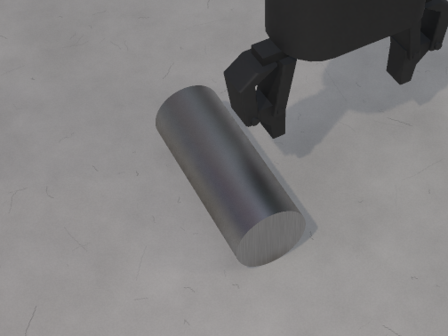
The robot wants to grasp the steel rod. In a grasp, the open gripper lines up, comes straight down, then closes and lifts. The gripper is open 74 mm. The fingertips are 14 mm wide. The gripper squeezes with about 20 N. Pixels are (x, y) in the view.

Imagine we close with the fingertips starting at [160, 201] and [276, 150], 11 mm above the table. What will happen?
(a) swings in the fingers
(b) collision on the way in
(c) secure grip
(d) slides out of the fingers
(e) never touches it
c
